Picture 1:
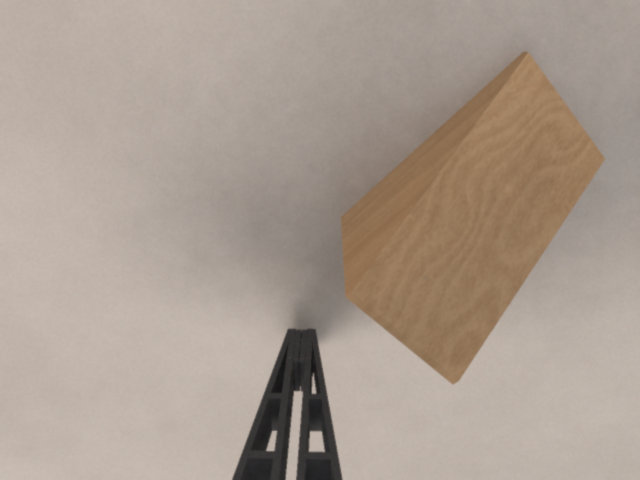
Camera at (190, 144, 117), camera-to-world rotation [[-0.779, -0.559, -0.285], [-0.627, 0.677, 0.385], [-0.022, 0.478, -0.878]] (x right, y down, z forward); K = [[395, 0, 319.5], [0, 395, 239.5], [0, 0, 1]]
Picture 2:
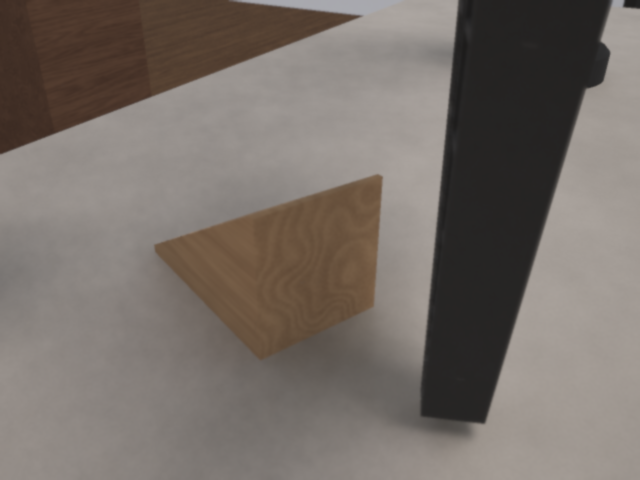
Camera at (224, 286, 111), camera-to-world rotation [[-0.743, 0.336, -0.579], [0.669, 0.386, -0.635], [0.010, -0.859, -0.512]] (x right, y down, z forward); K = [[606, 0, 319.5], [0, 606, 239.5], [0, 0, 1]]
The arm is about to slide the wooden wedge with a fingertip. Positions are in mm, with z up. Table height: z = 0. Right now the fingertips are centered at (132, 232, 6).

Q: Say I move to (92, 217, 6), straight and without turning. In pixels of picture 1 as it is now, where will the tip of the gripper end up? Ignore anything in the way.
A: (404, 370)

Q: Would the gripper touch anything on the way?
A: No
